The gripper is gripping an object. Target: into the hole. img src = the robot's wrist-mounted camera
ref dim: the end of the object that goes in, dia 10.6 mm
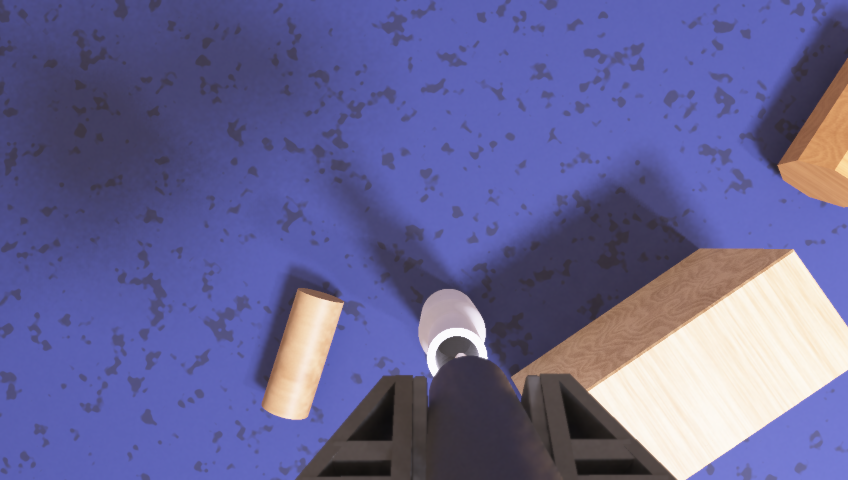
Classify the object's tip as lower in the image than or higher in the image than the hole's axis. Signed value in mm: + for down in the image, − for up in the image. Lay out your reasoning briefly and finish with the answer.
Tip at [460, 357], hole at [457, 357]
Gap along the axis ≈ 23.9 mm
Pushed straight in, it lands at [456, 339]
Its miss has a component of 18.3 px up in the image
Scale that way ≈ 3.93 px/mm
Offset = 18.3 / 3.93 = 4.7 mm
=> -4.7

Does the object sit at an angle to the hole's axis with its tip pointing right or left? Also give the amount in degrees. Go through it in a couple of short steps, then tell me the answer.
Tip at [460, 357]
50 mm back along its center line: [478, 433]
If it were straight, that would be at [478, 433]
The difference has a component of 0.0 px left
At about 7.92 px/mm, that's 0.0 / 7.92 = 0.0 mm
Its tail end leans asin(0.0 / 50) = 0° that way
=> 0°
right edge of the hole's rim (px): [479, 358]
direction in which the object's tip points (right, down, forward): [0.02, 0.01, 1.00]
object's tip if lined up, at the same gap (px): [461, 379]
